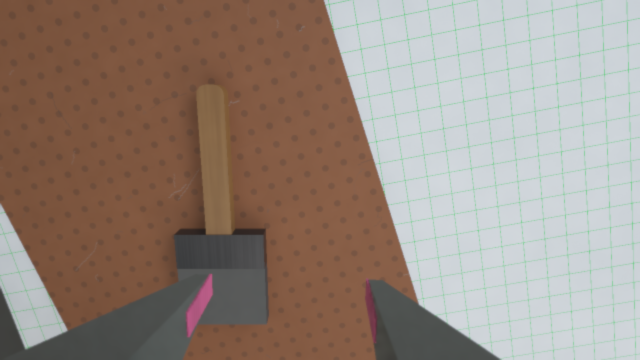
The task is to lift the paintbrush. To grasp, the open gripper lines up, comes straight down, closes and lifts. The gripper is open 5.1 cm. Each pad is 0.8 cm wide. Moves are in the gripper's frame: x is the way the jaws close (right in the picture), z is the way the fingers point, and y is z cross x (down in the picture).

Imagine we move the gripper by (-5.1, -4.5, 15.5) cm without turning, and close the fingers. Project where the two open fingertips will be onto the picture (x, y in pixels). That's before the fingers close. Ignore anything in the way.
(197, 114) and (271, 116)

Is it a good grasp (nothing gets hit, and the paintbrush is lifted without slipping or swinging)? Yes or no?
Yes

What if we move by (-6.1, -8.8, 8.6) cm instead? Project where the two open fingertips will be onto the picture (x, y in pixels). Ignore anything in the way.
(129, 32) and (233, 35)

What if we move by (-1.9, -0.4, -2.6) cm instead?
(116, 315) and (306, 321)
